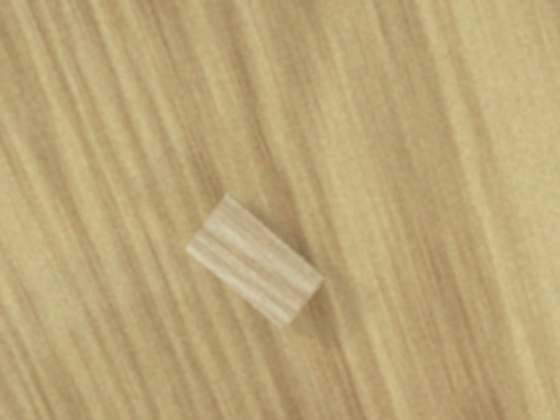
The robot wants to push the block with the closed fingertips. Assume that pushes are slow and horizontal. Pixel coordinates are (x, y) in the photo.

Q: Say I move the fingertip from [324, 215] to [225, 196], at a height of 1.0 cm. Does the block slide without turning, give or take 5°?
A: No.
